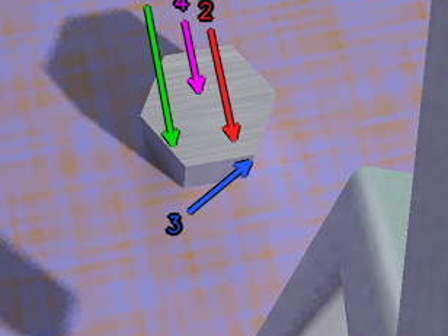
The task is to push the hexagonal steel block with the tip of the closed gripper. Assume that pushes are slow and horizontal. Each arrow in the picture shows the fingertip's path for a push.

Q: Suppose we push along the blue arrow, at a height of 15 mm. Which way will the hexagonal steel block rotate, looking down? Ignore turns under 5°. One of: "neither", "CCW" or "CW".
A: CCW
